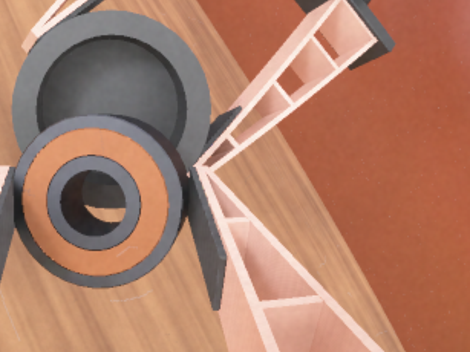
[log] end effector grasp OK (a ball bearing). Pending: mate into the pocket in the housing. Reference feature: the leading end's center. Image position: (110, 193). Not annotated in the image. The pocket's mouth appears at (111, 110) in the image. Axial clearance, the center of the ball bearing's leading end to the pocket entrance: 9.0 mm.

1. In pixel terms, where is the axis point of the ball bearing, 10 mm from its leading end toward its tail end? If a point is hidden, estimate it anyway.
(99, 199)

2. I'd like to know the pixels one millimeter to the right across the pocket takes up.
4.2

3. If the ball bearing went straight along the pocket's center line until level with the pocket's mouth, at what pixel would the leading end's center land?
(109, 185)

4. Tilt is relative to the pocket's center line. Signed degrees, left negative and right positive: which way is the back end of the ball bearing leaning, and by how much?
-15.1°

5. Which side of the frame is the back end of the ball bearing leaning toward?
Left

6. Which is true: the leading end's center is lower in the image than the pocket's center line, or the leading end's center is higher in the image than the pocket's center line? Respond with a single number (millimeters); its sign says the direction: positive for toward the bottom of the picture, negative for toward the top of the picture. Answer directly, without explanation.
18

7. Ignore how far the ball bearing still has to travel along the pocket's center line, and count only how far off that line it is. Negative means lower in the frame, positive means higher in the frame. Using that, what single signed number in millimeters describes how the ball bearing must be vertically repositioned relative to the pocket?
+18 mm

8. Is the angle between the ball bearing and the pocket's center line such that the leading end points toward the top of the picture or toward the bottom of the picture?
down

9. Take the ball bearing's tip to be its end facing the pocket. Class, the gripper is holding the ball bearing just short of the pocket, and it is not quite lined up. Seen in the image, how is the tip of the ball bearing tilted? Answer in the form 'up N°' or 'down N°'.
down 3.7°
